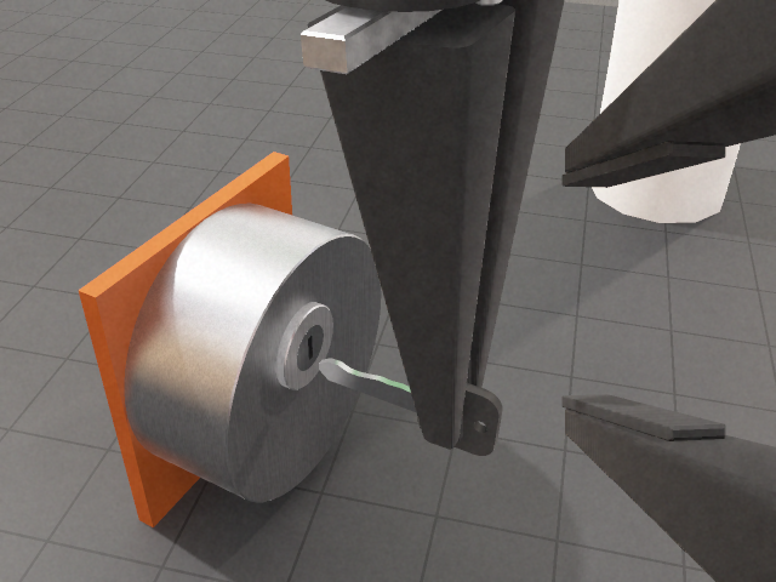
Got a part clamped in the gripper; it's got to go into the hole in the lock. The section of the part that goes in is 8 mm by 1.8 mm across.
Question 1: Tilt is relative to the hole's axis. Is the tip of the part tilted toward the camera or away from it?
toward
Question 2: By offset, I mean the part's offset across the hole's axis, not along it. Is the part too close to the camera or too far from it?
Too far
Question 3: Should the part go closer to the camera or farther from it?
Closer
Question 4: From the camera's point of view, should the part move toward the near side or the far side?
Toward the near side.
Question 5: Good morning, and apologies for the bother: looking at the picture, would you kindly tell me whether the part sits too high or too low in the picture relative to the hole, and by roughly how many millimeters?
Too low, by 3 mm
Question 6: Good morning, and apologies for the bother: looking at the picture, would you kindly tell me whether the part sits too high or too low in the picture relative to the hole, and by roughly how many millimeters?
Too low, by 3 mm
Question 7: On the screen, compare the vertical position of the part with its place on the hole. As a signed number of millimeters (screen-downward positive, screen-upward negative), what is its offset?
+3 mm
